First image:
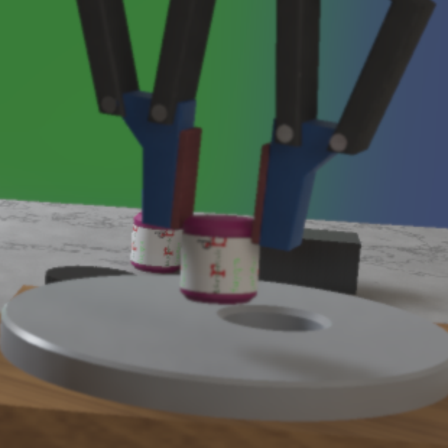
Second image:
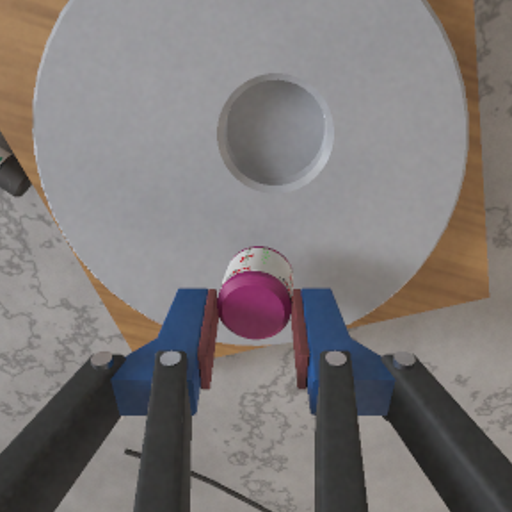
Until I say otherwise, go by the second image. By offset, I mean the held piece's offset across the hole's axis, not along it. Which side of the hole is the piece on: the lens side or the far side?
the far side

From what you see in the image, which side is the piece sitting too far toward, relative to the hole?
The left

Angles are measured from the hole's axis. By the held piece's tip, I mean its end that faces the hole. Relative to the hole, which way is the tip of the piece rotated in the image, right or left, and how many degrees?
Right, 3 degrees

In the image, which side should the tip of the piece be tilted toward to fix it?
Left

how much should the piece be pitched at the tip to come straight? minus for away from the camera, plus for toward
+3°
